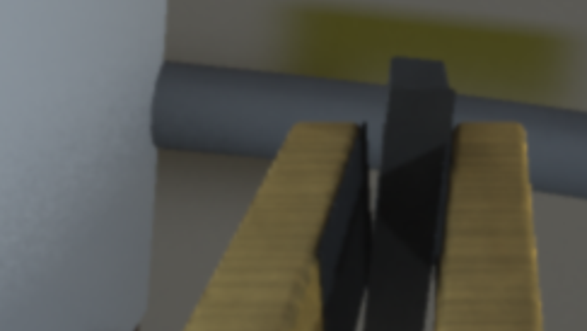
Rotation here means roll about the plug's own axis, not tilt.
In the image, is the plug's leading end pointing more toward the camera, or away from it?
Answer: Away
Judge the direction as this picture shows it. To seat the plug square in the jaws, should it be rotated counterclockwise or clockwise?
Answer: Counterclockwise
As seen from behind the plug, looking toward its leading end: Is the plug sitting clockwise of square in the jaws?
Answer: Yes
